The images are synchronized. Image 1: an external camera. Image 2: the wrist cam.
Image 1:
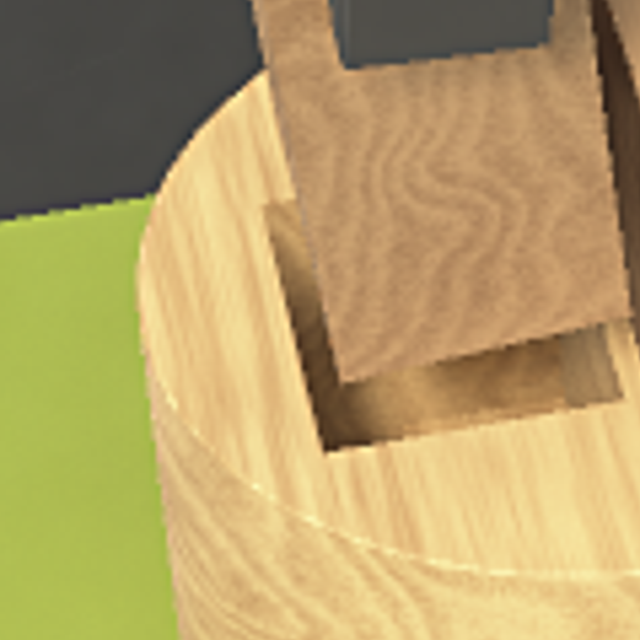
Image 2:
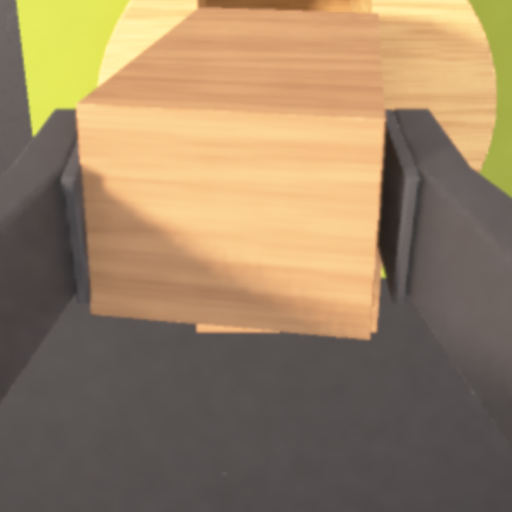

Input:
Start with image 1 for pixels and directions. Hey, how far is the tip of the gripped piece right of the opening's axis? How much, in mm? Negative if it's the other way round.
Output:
2.1
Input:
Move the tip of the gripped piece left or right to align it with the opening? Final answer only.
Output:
Left
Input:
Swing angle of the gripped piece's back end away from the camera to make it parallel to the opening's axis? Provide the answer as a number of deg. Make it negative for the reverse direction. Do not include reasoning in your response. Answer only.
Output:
9
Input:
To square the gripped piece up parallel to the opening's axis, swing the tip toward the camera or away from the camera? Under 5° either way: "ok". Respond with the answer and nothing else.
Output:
Toward
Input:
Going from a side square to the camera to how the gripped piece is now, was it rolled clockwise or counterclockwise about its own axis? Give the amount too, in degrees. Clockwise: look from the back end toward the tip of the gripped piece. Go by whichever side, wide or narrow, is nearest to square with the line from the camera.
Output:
4° counterclockwise
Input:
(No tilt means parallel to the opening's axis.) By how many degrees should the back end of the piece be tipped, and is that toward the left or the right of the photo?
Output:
3°, toward the right.
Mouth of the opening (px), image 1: (439, 300)
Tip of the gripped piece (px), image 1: (449, 210)
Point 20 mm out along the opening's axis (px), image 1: (429, 175)
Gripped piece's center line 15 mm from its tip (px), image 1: (435, 129)
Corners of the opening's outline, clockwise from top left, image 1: (259, 204), (549, 155), (626, 400), (322, 453)
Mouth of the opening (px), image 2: (283, 54)
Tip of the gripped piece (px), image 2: (285, 79)
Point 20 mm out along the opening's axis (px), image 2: (287, 79)
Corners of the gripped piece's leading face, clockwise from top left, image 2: (198, 7), (378, 12), (369, 149), (200, 140)
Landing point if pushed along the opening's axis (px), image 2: (283, 61)
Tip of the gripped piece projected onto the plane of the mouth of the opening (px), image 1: (456, 297)
